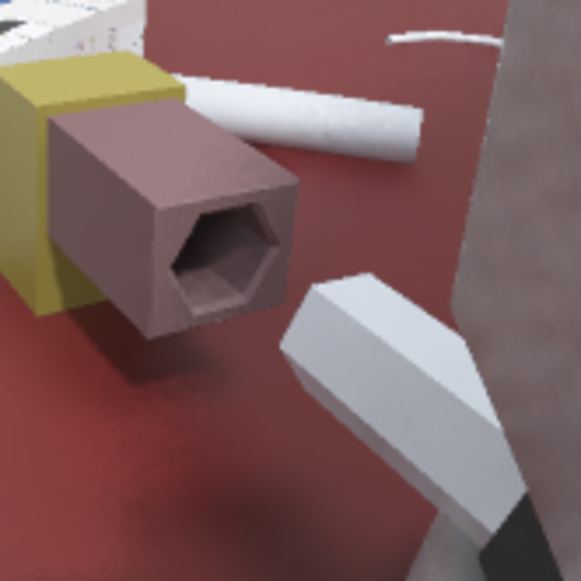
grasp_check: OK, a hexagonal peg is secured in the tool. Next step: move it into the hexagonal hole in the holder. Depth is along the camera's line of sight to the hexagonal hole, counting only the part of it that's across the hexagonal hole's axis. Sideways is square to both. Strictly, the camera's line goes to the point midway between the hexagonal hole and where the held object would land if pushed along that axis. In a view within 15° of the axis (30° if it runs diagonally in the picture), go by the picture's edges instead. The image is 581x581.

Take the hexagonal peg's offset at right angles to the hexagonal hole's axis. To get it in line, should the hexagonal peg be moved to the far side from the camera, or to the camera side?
To the far side from the camera, 2.2 mm.

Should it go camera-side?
No.

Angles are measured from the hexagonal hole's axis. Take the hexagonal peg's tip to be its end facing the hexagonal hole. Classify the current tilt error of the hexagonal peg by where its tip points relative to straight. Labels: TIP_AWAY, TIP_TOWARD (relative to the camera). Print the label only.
TIP_AWAY

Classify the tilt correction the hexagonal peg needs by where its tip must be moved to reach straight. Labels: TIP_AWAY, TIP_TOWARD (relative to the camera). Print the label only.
TIP_TOWARD

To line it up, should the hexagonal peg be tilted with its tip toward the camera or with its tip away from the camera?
Tilt it 6° with its tip toward the camera.

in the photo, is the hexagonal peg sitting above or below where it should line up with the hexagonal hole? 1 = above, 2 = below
1

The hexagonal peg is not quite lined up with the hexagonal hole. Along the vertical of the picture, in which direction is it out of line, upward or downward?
Upward

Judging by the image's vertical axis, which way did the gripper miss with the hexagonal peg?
Up
